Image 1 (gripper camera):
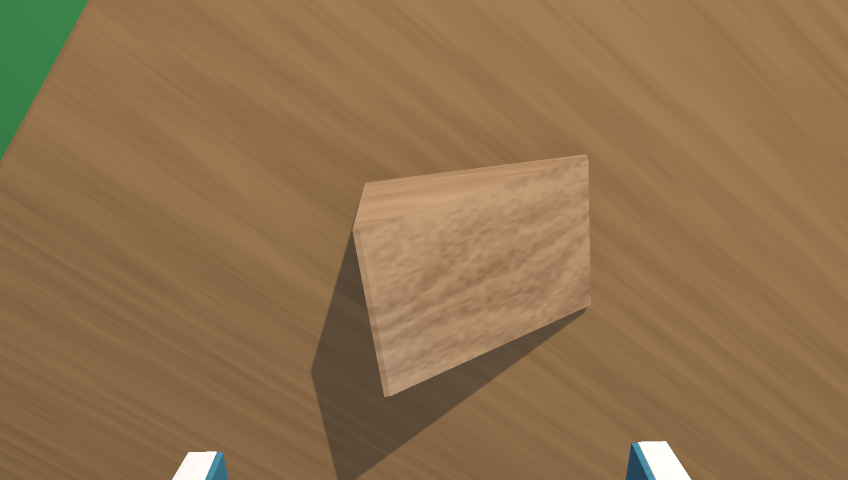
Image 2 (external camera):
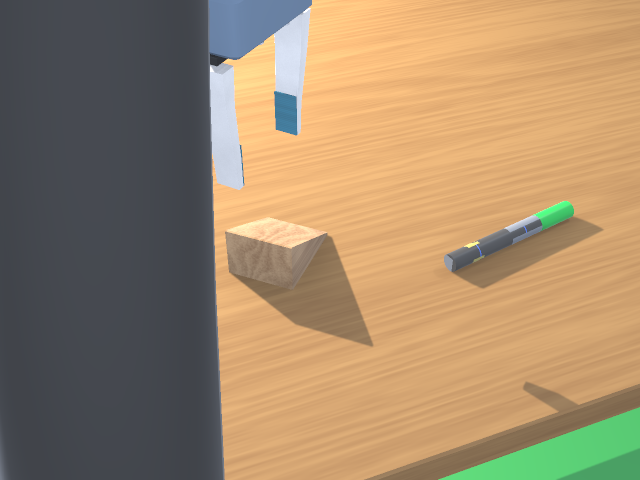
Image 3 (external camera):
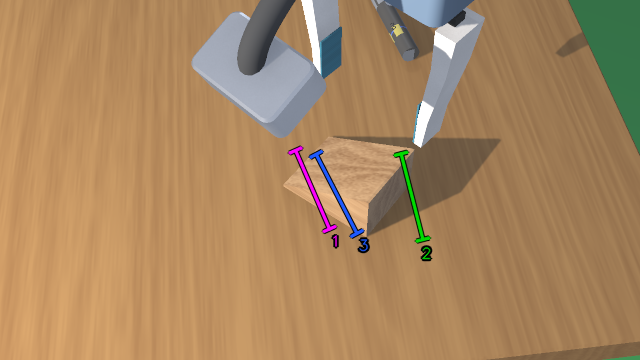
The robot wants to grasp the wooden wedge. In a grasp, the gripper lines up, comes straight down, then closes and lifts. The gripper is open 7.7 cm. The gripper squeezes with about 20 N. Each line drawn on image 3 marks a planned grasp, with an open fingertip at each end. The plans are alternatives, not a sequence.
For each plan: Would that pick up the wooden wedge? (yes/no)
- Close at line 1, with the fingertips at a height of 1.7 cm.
no
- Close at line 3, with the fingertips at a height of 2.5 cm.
no
